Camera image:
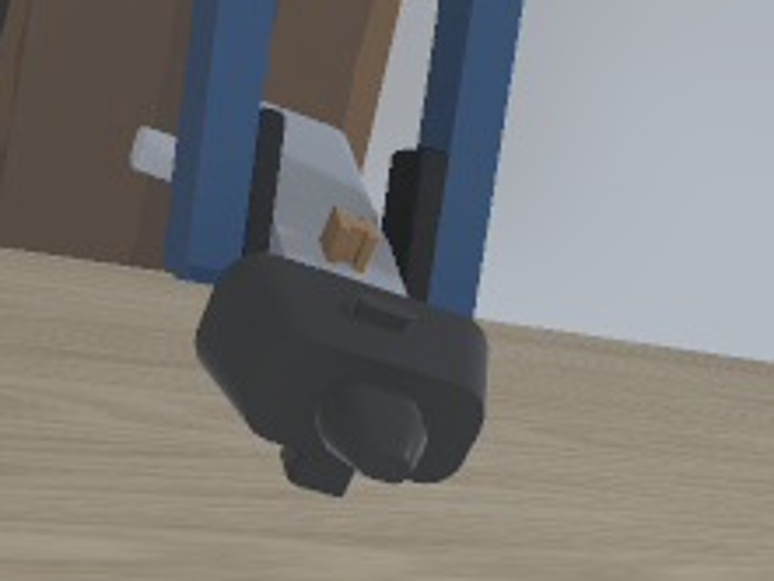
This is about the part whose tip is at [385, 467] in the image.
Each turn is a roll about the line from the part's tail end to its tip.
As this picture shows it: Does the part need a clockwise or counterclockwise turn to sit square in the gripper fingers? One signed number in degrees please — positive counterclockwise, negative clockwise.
6
